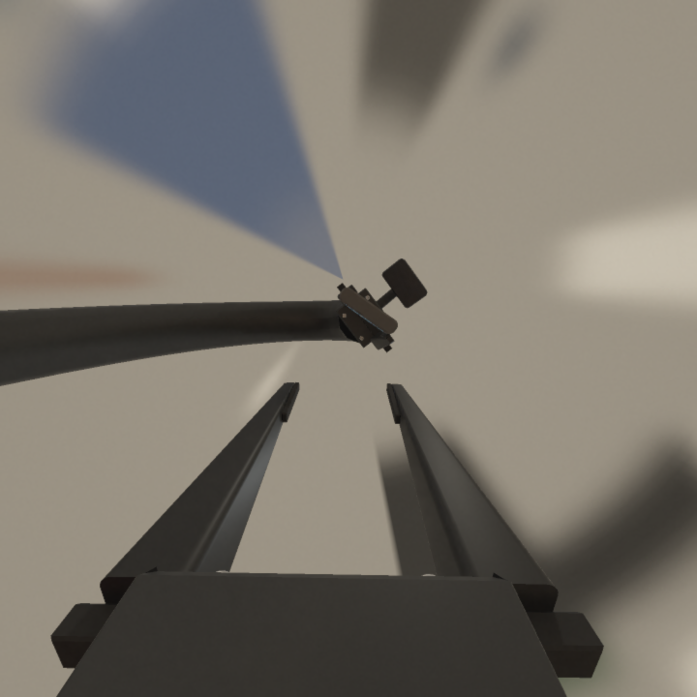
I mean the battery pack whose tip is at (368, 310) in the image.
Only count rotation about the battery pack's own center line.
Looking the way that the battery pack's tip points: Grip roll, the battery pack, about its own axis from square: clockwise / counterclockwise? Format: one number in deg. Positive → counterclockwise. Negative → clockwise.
-17

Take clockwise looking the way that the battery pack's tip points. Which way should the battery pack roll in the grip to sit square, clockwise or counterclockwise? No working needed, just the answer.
Counterclockwise

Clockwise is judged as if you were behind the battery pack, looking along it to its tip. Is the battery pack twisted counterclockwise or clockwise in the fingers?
Clockwise
